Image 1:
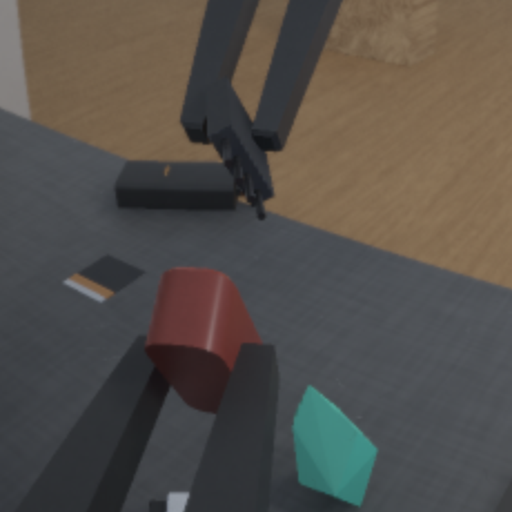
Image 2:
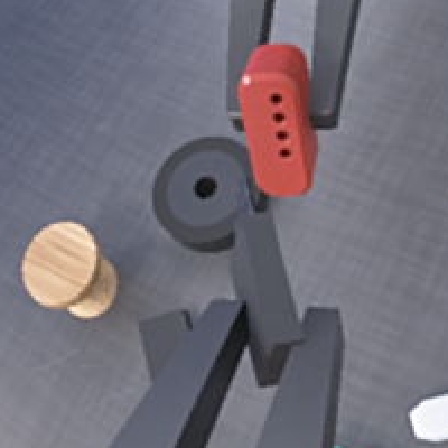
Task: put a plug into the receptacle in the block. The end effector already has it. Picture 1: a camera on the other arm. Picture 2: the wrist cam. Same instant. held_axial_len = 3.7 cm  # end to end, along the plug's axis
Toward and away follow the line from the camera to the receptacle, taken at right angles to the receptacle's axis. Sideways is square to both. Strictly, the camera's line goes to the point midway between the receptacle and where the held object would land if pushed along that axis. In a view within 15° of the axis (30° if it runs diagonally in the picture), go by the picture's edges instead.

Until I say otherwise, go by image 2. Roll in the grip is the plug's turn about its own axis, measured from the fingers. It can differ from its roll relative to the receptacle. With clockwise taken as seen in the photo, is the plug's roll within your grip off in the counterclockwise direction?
No
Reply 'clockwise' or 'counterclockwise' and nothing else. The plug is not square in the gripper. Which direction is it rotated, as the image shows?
clockwise
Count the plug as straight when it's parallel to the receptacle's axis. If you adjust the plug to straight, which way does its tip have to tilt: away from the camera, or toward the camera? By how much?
Away from the camera, 13.4 degrees
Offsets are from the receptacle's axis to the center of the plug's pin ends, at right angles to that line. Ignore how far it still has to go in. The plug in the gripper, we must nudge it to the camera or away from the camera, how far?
To the camera, 2.2 mm.
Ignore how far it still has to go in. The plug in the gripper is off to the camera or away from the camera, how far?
Away from the camera, 2.2 mm.
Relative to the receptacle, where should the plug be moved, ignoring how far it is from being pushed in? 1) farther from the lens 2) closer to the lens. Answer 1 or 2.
2
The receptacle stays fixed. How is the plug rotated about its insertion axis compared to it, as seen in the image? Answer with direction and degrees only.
clockwise 17.8 degrees
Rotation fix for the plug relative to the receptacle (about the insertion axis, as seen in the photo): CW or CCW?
CCW
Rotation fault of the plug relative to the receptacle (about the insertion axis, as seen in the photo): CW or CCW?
CW
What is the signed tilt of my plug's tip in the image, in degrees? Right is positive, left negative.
-24.1°
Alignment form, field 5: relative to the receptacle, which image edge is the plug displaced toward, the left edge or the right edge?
Left edge
